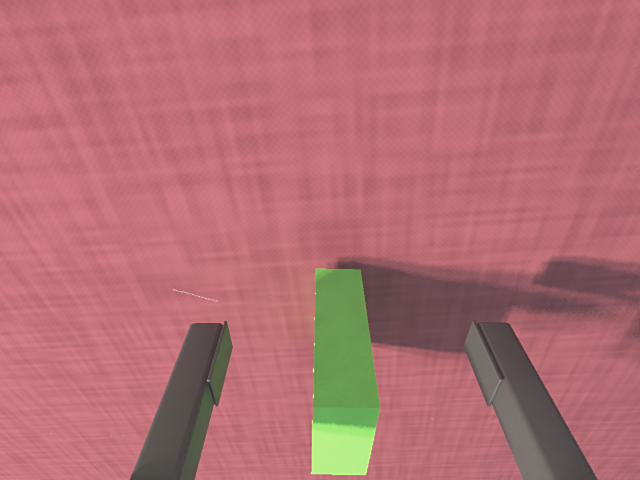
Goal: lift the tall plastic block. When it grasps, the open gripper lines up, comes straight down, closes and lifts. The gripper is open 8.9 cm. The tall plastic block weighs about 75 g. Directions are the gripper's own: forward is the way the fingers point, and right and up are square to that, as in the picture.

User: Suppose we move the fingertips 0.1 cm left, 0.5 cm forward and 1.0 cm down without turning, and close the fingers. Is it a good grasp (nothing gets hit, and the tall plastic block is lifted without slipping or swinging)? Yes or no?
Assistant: Yes

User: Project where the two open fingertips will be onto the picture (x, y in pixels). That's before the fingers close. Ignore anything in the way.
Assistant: [233, 339] and [454, 339]

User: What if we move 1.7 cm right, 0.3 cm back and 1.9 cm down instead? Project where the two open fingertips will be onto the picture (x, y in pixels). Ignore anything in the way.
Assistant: [277, 371] and [501, 371]

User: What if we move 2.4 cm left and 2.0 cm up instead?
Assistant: [150, 294] and [410, 294]

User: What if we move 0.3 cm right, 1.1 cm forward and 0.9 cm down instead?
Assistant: [245, 326] and [459, 326]

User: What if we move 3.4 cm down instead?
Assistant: [242, 387] and [449, 387]

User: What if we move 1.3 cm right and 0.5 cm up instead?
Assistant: [263, 324] and [507, 324]
